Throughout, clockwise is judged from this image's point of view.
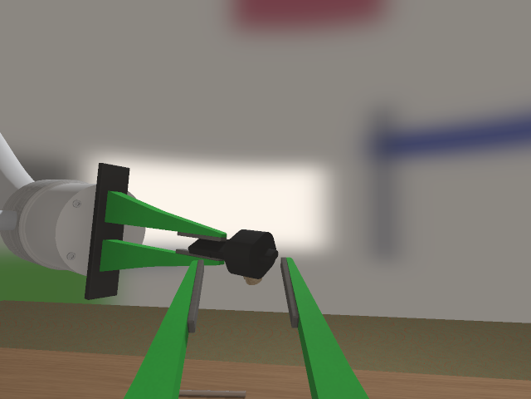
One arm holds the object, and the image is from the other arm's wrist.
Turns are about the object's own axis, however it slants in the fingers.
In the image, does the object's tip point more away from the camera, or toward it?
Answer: toward
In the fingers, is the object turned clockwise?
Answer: no
